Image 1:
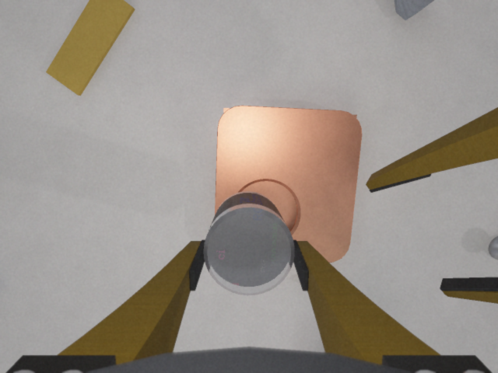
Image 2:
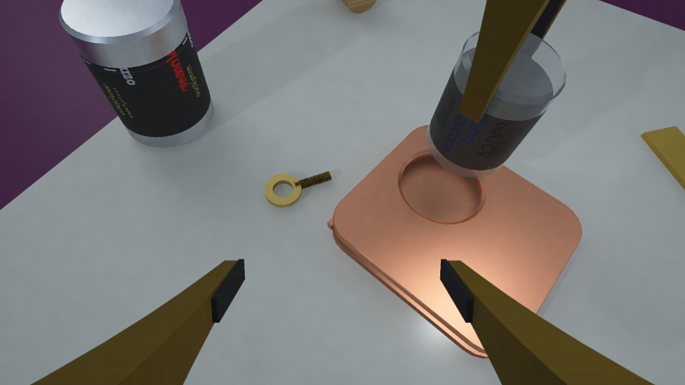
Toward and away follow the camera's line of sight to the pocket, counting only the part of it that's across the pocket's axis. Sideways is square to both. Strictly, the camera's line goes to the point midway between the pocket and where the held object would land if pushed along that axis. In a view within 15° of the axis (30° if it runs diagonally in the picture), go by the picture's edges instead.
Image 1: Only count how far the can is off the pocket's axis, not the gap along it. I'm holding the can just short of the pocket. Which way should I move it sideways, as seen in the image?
Right.

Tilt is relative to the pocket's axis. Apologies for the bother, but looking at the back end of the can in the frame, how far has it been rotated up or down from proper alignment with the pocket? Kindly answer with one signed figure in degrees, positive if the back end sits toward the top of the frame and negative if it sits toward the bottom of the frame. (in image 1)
+3°

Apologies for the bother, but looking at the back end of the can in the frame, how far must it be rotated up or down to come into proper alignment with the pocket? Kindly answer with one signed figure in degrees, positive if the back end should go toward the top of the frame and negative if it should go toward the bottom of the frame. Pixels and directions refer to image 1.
-3°
